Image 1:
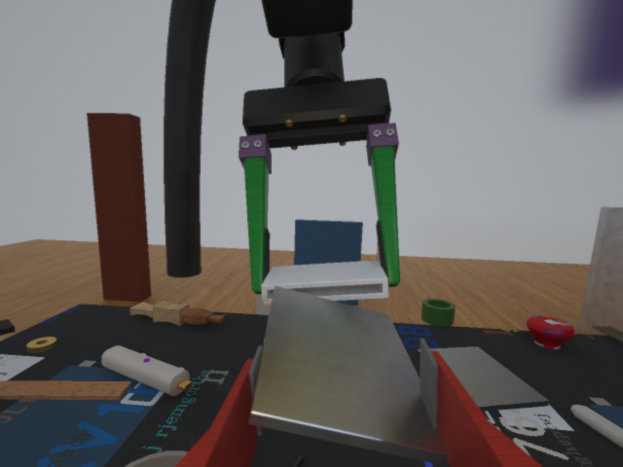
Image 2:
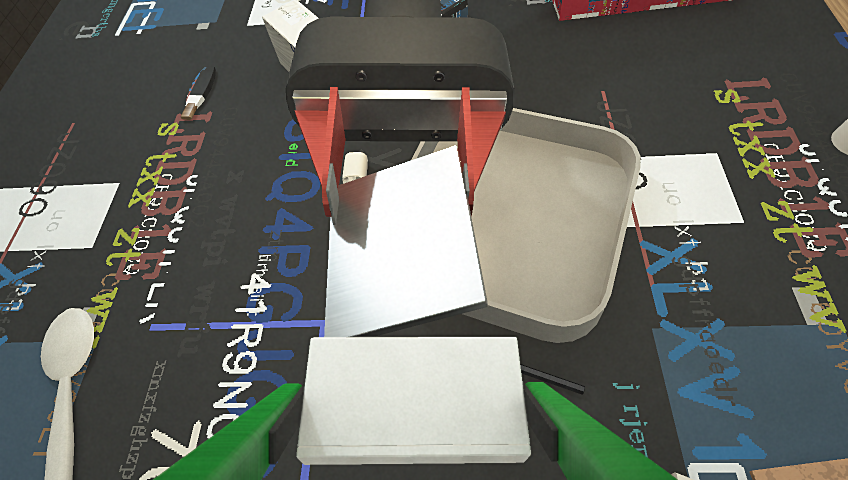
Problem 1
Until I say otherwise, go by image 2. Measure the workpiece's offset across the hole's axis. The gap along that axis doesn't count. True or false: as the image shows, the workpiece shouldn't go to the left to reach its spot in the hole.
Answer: True
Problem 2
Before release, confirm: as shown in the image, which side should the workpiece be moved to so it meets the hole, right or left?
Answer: Right
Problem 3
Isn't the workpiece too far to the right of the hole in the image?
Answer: No
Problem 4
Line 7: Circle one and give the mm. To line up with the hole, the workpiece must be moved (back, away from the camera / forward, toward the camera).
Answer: Forward, toward the camera, 3.7 mm
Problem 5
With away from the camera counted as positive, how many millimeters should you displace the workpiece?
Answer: -3.7 mm
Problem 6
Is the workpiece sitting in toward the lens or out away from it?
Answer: out
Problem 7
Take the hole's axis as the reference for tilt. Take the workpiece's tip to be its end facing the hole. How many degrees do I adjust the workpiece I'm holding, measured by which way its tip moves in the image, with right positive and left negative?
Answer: -4°
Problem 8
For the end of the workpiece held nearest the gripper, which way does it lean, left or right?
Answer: left
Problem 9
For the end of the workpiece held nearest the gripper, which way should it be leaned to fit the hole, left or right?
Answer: right
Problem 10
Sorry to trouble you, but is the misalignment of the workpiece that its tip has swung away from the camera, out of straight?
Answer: No
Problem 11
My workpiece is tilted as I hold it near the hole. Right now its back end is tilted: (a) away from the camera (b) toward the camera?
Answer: a
